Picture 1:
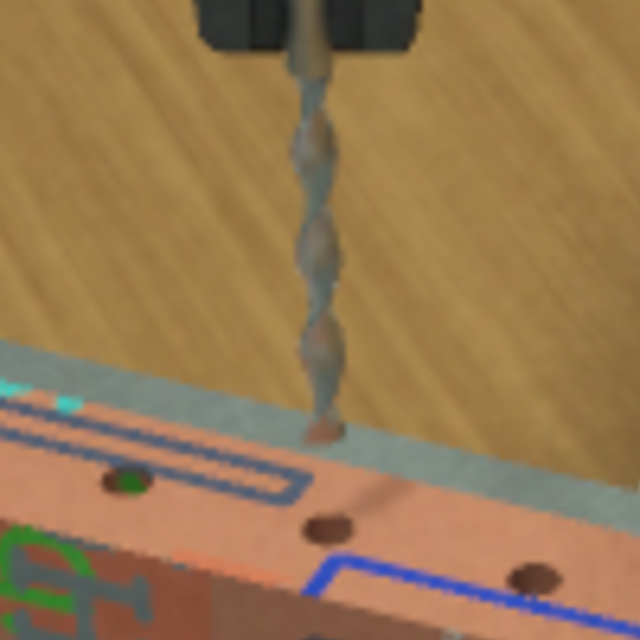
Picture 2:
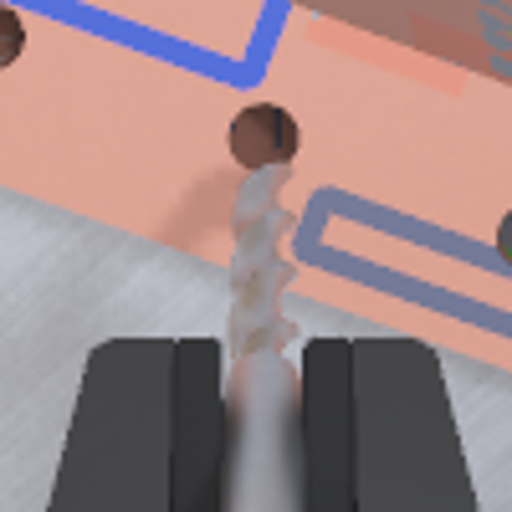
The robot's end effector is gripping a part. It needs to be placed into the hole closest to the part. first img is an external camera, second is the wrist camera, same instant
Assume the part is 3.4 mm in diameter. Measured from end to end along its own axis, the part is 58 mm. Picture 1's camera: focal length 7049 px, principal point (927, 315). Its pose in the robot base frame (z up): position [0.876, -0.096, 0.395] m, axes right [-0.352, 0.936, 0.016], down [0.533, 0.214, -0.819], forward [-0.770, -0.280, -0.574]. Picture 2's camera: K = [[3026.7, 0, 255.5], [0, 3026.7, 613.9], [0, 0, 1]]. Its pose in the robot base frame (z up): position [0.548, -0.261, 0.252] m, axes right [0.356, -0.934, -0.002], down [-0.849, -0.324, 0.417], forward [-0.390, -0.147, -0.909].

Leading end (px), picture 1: (324, 438)
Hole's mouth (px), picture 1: (329, 530)
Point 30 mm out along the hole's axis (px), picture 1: (315, 188)
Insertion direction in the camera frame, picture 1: [-0.02, 0.82, 0.57]
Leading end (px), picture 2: (264, 180)
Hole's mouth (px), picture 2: (263, 138)
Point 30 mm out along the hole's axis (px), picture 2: (263, 313)
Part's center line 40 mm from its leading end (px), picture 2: (262, 454)
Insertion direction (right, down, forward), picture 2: [0.00, -0.42, 0.91]
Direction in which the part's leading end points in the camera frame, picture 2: [0.00, -0.41, 0.91]
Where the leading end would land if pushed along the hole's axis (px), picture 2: (264, 138)
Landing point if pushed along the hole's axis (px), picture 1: (328, 530)
